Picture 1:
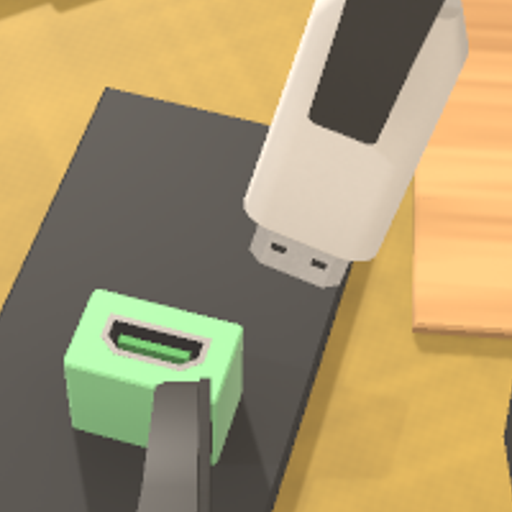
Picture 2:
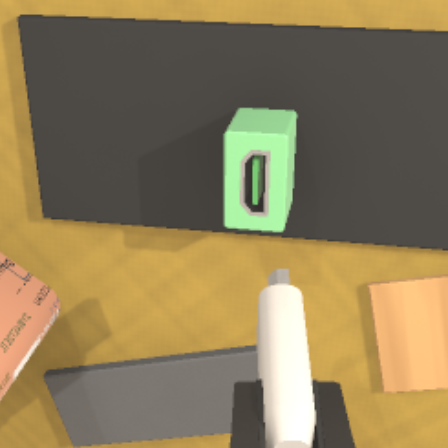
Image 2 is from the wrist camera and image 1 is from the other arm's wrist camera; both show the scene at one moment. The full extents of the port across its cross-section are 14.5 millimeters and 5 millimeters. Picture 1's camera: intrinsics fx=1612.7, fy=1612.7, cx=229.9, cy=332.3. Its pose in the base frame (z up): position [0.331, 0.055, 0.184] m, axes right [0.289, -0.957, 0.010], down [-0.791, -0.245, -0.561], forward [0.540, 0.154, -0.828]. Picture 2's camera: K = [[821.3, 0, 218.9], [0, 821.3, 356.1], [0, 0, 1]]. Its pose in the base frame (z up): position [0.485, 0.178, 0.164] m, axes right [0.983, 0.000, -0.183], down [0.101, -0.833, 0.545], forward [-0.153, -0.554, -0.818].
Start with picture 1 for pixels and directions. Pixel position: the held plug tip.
(294, 266)
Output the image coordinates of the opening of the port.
(153, 344)
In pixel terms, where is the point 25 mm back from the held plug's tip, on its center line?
(345, 141)
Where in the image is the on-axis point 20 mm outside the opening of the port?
(149, 266)
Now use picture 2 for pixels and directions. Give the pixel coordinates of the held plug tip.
(276, 291)
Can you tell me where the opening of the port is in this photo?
(254, 183)
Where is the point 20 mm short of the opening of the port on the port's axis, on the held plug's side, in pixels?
(241, 217)
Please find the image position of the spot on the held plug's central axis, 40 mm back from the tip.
(286, 421)
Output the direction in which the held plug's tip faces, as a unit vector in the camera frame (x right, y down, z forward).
[0.00, -0.70, 0.71]
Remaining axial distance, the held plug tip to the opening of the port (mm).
17.0 mm
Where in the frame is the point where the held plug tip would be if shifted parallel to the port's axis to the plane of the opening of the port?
(285, 258)
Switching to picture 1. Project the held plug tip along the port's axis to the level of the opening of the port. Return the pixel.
(289, 332)
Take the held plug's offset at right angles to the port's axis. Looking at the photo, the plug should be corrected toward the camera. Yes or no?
Yes
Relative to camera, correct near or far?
Near
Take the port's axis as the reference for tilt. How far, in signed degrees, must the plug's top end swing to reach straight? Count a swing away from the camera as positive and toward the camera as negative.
-7°
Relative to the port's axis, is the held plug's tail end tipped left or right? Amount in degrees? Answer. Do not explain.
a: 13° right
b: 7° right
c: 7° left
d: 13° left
a
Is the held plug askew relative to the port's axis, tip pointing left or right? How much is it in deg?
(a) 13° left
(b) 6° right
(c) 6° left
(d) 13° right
a
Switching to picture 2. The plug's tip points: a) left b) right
a
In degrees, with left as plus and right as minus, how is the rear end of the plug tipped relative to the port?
-13°
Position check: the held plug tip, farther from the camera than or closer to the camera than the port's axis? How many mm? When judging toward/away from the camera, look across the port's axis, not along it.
farther, 16.5 mm
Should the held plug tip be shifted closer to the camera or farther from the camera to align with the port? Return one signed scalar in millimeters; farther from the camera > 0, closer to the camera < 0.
-16.5
